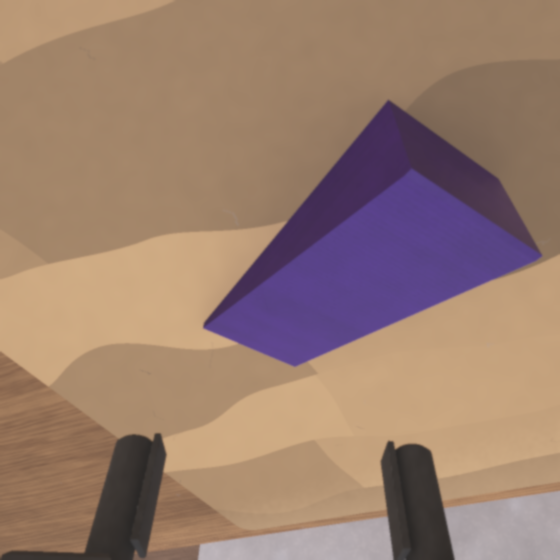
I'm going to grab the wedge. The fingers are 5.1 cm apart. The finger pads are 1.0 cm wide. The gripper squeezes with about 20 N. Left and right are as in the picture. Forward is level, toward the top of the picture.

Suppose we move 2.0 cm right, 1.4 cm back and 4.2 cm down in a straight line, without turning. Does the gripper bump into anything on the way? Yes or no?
No
